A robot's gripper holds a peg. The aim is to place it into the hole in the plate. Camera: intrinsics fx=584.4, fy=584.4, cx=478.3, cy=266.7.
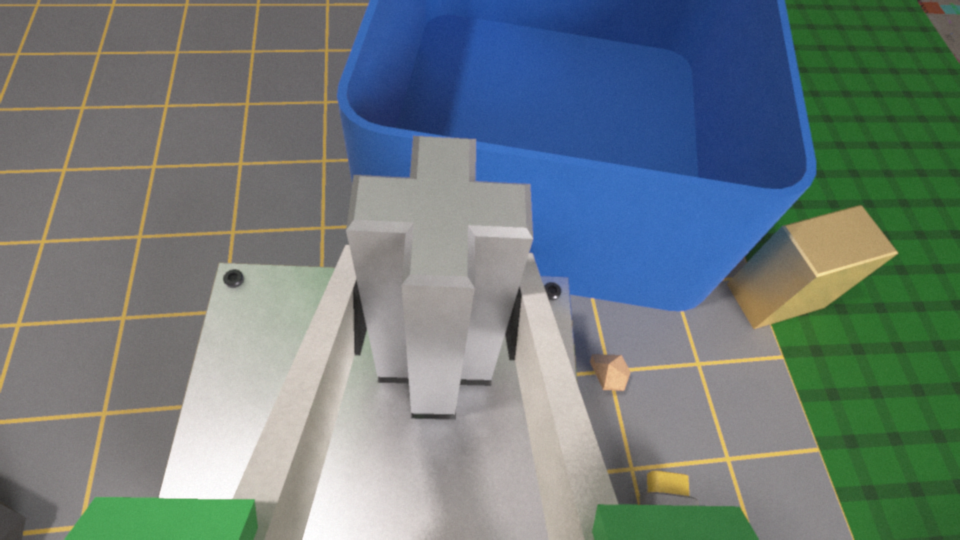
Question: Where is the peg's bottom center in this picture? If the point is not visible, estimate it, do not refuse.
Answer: (435, 359)

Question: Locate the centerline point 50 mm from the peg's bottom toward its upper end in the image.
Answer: (439, 265)

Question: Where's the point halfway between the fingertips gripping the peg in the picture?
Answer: (438, 276)

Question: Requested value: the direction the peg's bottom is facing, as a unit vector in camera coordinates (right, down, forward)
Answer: [-0.08, 0.49, 0.87]

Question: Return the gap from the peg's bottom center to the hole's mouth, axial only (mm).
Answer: 2.5 mm

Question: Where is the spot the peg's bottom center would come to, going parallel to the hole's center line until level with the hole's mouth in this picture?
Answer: (435, 363)

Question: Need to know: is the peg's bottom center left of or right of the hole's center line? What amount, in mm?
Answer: Left, 0.1 mm

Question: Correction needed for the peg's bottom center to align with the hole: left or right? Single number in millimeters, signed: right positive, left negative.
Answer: +0.1

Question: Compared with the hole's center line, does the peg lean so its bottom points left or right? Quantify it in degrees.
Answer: 0°

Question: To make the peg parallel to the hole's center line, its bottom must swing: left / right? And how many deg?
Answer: 0°

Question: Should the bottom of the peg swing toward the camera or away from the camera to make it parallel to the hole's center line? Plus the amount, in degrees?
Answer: 0°
